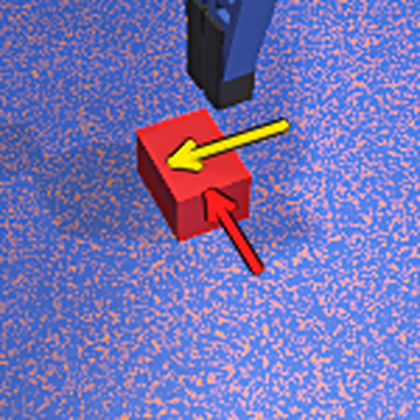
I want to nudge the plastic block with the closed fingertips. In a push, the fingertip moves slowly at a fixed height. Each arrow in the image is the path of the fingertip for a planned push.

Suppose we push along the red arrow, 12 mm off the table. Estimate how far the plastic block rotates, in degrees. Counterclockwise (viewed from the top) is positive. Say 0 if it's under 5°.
0
